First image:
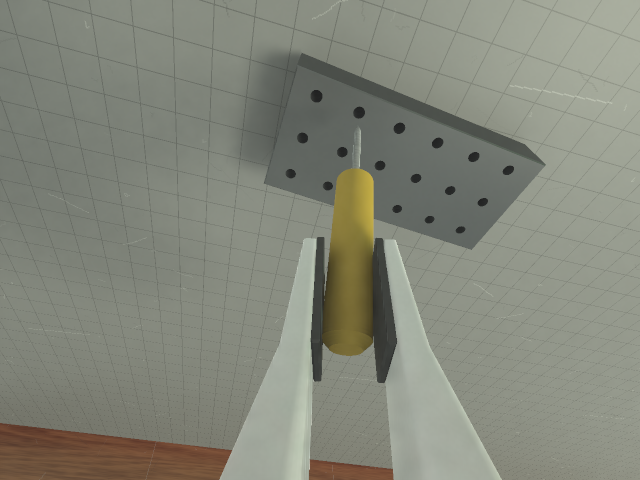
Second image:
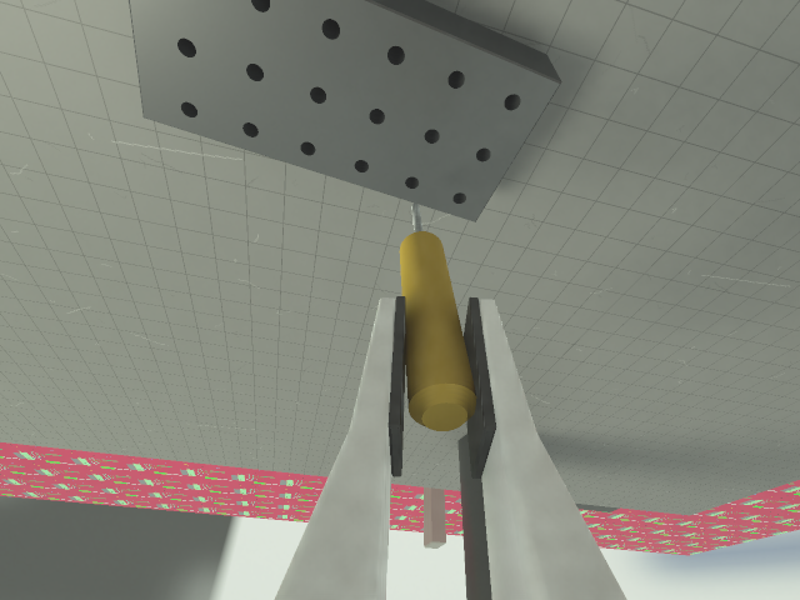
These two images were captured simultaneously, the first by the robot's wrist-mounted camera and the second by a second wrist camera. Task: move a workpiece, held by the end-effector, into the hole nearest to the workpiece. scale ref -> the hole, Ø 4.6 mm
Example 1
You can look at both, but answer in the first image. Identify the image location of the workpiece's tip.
[357, 126]
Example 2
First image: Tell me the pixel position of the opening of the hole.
[359, 112]
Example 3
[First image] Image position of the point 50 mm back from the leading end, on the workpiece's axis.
[352, 235]
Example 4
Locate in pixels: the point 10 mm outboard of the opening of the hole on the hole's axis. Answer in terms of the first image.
[360, 122]
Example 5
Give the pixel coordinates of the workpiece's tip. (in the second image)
[414, 202]
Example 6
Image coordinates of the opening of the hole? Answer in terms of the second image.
[412, 182]
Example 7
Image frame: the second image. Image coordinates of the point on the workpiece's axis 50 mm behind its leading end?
[428, 299]
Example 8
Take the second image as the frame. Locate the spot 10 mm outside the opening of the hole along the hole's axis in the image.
[411, 201]
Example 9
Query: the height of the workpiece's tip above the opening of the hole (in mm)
11.6 mm
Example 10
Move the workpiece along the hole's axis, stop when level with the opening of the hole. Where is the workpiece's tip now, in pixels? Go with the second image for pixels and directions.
[415, 181]
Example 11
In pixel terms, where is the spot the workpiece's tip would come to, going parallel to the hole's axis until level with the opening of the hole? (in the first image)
[356, 114]
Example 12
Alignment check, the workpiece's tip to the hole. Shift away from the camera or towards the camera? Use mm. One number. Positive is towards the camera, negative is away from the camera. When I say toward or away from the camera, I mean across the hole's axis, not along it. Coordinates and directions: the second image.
-0.7
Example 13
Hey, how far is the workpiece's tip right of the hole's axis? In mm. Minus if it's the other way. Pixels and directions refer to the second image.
1.0
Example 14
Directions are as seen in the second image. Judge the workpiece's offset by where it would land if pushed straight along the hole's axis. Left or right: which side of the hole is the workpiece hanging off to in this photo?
right
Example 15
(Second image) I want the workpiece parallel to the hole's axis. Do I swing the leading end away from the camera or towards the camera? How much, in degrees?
Towards, 12°
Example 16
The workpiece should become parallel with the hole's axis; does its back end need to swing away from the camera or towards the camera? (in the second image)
Away
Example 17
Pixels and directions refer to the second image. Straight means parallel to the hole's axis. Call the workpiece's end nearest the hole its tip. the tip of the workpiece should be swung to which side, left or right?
right
